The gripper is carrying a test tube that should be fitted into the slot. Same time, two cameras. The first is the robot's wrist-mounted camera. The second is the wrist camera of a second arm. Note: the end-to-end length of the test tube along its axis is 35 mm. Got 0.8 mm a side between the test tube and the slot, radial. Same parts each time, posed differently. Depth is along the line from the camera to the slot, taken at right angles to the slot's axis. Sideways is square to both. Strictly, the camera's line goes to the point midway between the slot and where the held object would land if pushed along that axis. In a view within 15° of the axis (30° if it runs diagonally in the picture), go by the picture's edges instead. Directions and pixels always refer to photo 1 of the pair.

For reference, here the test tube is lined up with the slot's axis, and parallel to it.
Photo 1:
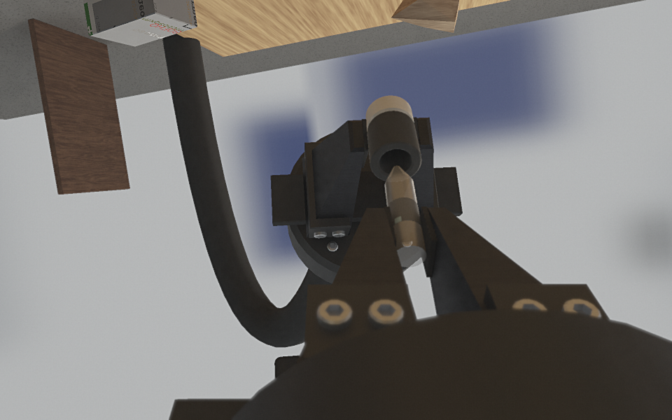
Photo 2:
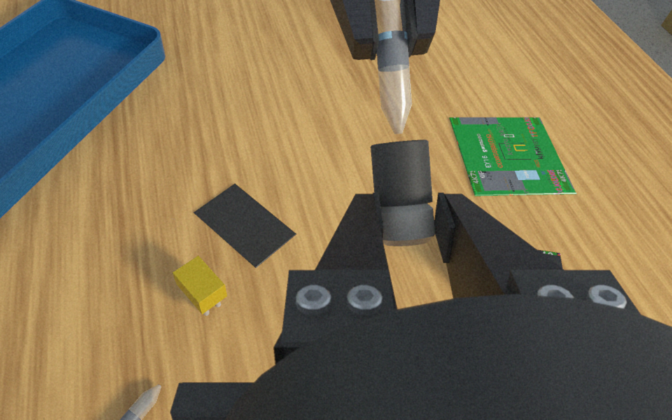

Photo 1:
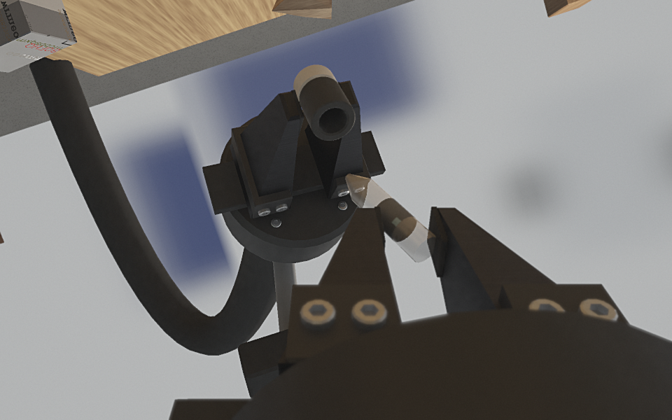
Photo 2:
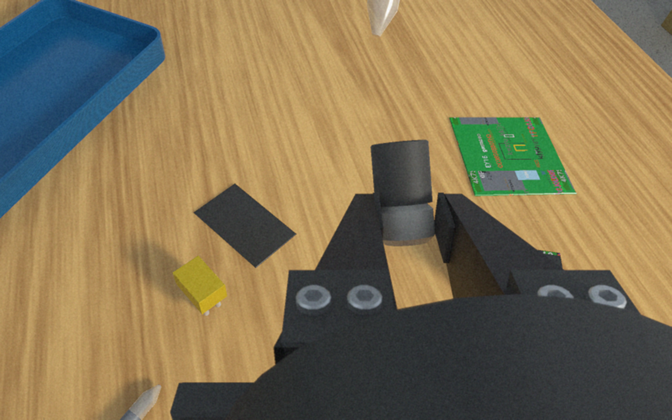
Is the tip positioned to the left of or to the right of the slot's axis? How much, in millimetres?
3.8 mm left

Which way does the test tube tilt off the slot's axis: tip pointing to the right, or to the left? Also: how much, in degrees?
16° left
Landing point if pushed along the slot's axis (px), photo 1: [322, 124]
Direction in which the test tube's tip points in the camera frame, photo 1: [-0.55, -0.58, 0.60]
